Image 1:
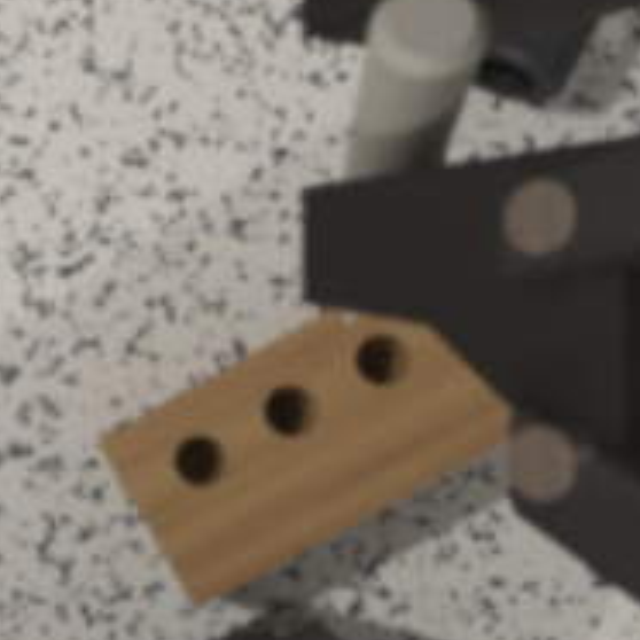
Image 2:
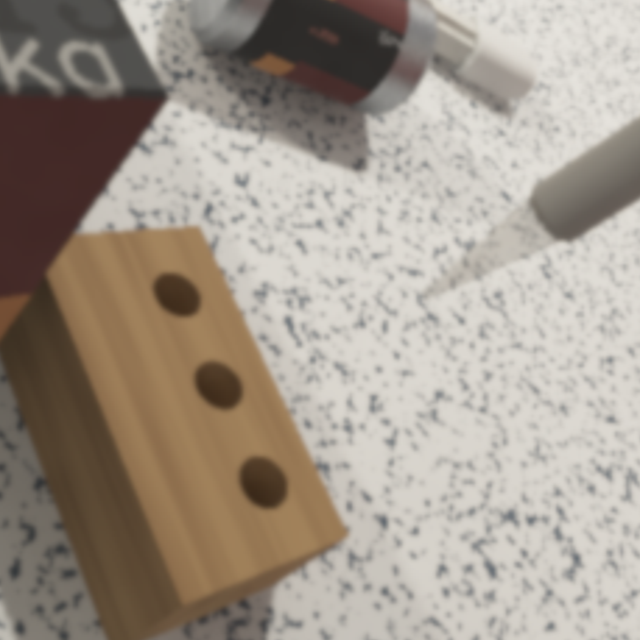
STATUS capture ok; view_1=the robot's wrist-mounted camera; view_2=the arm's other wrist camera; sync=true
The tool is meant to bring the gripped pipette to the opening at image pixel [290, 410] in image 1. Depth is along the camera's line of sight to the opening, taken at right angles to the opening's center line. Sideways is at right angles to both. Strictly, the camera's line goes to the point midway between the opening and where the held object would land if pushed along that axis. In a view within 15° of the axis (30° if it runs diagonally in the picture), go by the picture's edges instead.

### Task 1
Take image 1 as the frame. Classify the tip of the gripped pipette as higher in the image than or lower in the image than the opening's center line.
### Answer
Higher
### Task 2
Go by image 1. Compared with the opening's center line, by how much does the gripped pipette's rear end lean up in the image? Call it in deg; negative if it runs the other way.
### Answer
15
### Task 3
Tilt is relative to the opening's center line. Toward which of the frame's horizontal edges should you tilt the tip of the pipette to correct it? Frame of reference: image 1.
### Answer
Toward the top edge
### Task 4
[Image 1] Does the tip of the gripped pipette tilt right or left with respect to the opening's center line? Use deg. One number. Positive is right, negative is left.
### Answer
6
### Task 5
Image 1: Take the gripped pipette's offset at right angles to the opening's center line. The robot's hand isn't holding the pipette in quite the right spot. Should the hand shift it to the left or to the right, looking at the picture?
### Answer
It should shift it to the left.
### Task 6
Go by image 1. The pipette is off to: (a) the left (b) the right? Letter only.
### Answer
b
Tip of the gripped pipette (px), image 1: x=350, y=320
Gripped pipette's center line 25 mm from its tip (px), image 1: x=374, y=231
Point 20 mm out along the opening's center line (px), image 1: x=319, y=409
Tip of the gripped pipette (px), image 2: x=424, y=296
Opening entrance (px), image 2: x=219, y=385
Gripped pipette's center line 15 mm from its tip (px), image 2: x=531, y=227
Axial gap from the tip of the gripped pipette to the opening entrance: 31 mm
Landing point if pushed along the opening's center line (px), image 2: x=284, y=415
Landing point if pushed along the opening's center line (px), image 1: x=300, y=339
